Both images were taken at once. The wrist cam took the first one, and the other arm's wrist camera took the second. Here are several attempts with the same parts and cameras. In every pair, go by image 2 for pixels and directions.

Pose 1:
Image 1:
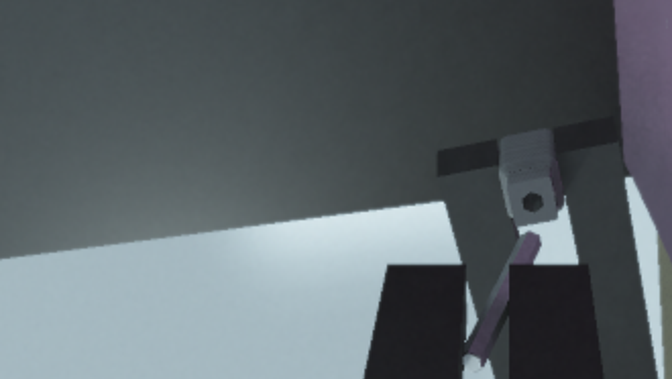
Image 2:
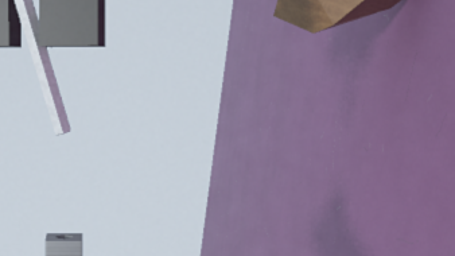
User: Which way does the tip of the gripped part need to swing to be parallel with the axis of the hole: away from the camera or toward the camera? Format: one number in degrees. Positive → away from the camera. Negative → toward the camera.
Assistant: -4

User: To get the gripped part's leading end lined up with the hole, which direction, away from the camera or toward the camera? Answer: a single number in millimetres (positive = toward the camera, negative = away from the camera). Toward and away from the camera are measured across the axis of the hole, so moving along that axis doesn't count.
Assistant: +2.8

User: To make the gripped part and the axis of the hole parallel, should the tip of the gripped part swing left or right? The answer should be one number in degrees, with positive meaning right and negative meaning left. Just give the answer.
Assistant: -17

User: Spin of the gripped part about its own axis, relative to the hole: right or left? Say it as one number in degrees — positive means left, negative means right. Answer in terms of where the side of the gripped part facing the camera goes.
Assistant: +2

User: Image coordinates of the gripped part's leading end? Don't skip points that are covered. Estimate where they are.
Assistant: x=63, y=133

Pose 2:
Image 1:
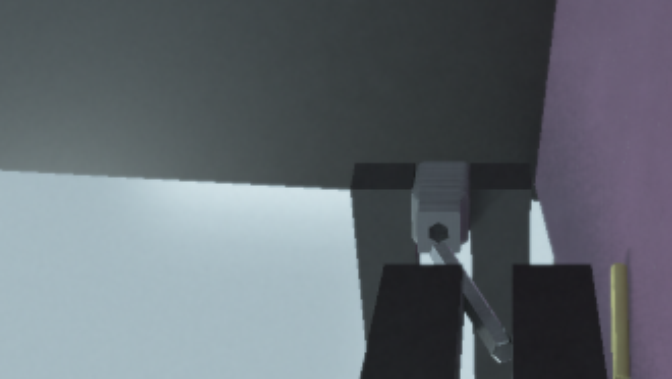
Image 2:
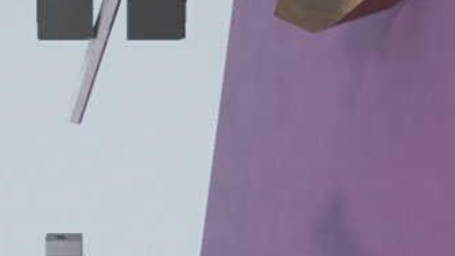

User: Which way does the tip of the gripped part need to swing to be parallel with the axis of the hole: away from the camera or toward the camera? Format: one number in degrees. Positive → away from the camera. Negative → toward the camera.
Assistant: -1

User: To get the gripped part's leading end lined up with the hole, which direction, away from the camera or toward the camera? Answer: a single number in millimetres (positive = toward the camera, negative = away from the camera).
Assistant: +7.6

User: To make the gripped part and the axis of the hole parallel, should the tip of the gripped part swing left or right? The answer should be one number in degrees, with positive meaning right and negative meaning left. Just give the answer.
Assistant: +18

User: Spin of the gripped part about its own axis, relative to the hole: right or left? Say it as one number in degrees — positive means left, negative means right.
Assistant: +21

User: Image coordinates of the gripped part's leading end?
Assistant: x=72, y=122
